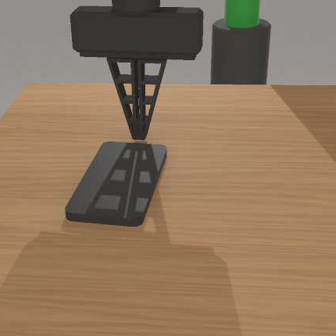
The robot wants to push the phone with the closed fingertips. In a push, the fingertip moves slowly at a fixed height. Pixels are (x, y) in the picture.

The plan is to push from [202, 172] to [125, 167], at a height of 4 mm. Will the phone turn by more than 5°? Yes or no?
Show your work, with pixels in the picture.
In the picture, it goes mostly left.
The center of mass is at [120, 179].
The push's line passes above the center of mass.
Pushing left, above the center of mass, turns it counterclockwise.
Answer: Yes
